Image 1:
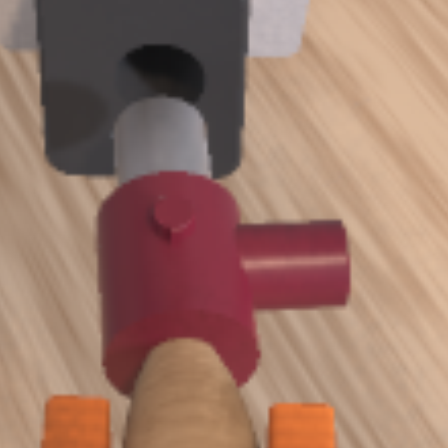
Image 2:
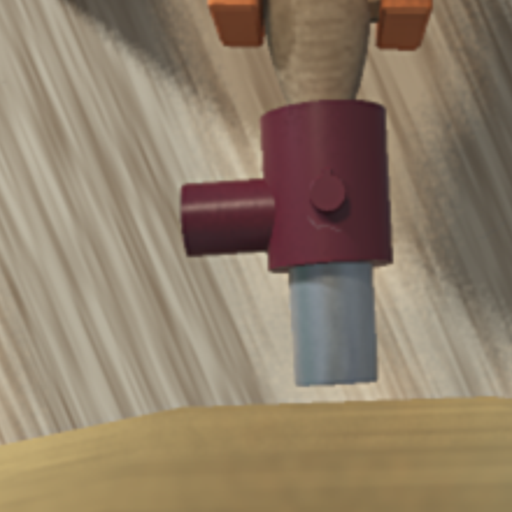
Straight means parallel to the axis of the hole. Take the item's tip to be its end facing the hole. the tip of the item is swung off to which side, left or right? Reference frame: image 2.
right
